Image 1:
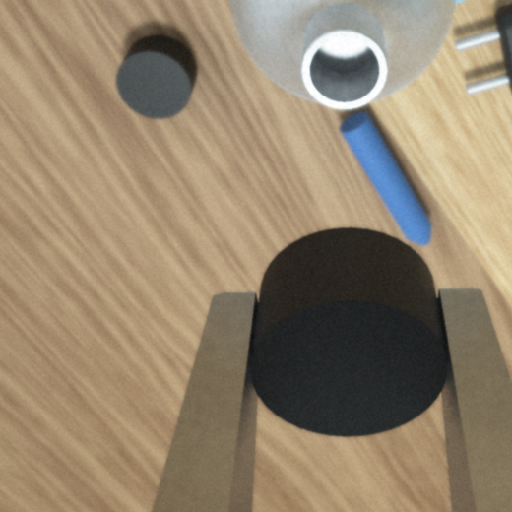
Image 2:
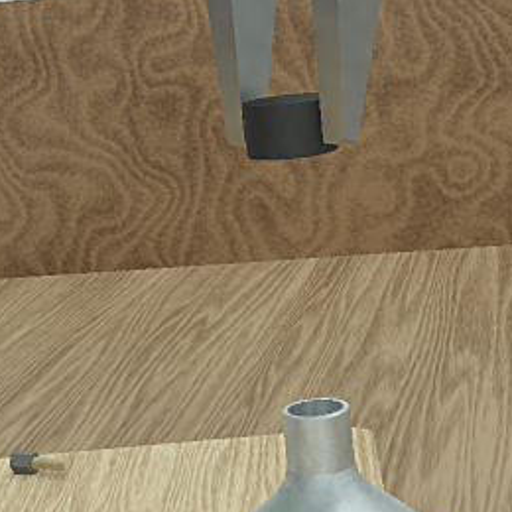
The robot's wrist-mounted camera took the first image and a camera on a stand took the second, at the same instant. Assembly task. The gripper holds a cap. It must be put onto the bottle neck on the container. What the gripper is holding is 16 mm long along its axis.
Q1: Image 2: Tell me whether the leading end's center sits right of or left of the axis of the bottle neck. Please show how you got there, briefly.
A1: Leading end at (293, 152), bottle neck at (315, 407)
Gap along the axis ≈ 80.4 mm
Pushed straight on, it lands at (318, 407)
Its miss has a component of 2.7 px right
Scale that way ≈ 3.21 px/mm
Offset = 2.7 / 3.21 = 0.8 mm
=> right
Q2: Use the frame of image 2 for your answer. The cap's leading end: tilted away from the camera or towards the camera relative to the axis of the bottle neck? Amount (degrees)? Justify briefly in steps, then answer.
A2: If it were straight, the cap would be seen about 82° from end-on
It's seen about 82° from end-on
Its tail end leans 82 - 82 = 0°
=> 0°
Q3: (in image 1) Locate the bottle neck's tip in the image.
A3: (344, 71)
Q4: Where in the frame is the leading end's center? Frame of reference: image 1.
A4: (347, 296)
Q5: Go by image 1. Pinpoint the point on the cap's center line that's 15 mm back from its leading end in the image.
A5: (349, 367)
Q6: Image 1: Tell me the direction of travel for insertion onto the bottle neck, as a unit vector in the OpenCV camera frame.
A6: [-0.01, -0.57, 0.82]
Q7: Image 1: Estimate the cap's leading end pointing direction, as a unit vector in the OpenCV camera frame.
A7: [-0.01, -0.57, 0.82]
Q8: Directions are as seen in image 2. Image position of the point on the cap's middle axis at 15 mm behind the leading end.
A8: (288, 103)
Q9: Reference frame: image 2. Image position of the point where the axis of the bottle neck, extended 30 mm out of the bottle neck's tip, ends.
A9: (306, 314)
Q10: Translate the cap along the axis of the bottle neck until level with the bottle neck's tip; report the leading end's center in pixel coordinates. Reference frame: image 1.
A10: (343, 75)
